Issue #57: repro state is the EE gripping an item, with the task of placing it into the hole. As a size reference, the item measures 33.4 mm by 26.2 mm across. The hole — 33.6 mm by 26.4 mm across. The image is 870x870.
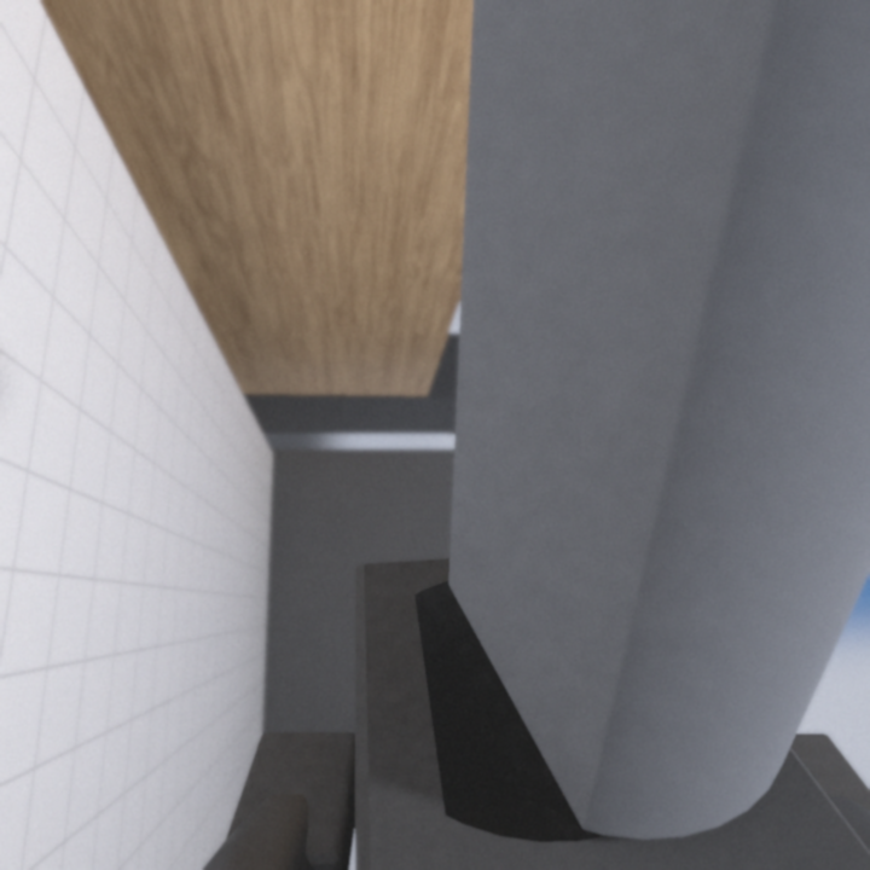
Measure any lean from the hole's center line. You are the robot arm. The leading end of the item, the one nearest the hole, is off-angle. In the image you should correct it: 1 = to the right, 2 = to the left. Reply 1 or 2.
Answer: 1
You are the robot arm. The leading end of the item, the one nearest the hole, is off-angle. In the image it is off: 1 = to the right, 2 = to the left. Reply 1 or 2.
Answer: 2
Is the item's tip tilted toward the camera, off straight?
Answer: No.
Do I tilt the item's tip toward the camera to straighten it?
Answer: Yes.
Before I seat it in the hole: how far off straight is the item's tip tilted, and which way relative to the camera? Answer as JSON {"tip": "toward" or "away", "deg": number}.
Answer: {"tip": "away", "deg": 5}
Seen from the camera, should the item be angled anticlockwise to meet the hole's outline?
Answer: No
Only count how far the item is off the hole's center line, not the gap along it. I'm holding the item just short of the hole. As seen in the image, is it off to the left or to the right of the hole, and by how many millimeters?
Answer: To the right, 6.4 mm
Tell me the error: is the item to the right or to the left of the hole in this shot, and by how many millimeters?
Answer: To the right, 6.4 millimeters
